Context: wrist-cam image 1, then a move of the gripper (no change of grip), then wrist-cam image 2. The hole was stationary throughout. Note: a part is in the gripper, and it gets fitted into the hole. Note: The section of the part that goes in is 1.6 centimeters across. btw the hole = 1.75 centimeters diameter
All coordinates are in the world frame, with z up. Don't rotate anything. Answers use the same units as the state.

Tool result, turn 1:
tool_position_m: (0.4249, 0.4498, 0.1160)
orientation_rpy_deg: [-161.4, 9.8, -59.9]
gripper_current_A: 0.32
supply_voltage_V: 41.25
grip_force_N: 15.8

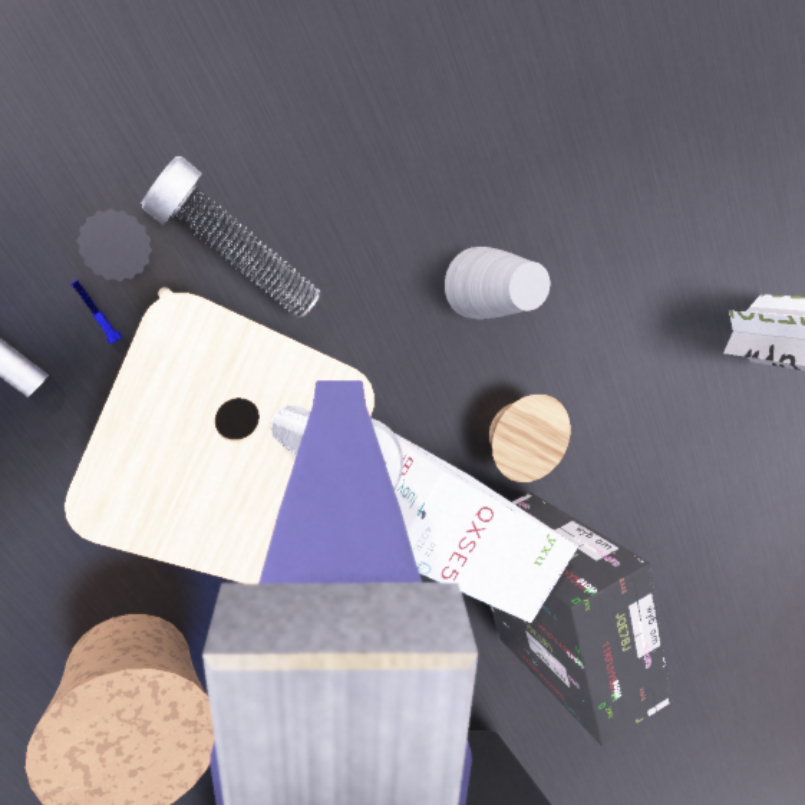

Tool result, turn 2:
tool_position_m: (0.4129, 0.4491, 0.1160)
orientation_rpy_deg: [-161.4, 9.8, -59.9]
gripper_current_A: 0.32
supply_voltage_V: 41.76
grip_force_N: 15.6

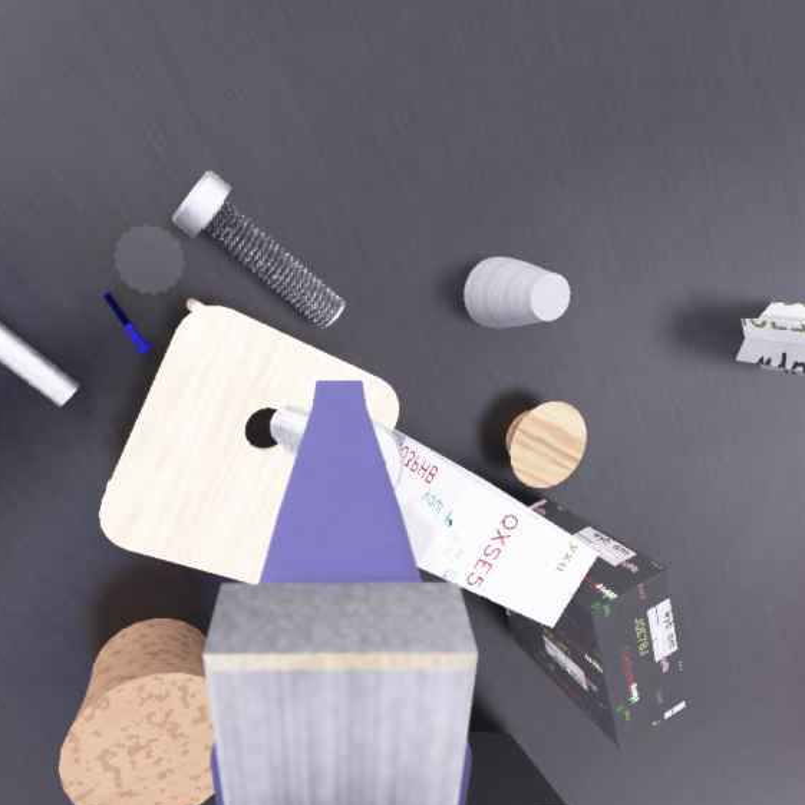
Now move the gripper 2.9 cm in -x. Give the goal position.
(0.3839, 0.4491, 0.1160)
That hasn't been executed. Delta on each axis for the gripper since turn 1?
(-0.0120, -0.0007, 0.0000)
